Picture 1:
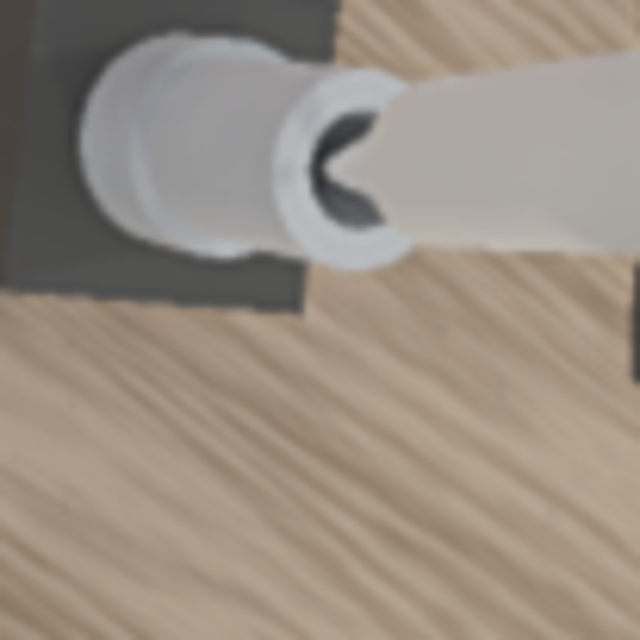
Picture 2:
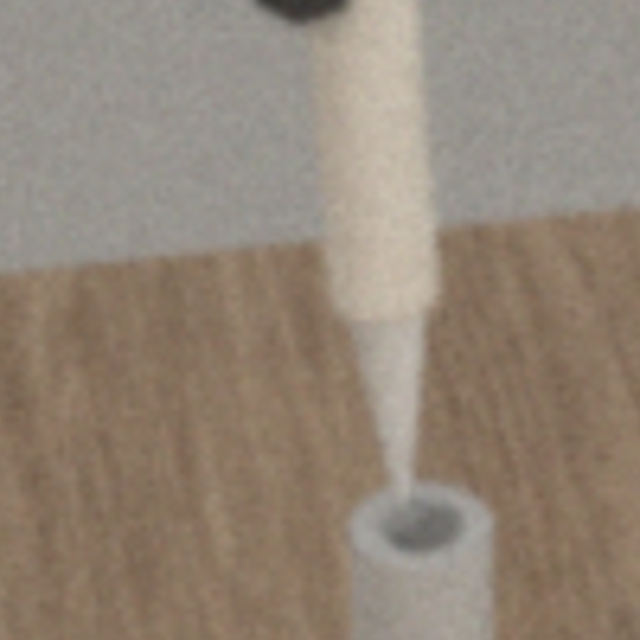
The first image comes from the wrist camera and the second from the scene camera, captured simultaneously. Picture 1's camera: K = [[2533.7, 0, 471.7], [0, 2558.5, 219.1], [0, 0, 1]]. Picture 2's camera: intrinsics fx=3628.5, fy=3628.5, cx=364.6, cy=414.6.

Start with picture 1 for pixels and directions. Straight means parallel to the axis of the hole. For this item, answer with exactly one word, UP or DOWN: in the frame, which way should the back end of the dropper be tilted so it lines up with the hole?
DOWN
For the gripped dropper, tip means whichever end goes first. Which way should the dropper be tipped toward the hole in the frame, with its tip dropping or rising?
rising
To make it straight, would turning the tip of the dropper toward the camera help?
Yes
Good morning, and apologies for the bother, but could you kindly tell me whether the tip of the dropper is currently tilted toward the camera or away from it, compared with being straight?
Away
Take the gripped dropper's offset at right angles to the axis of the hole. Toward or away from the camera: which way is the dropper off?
Toward the camera
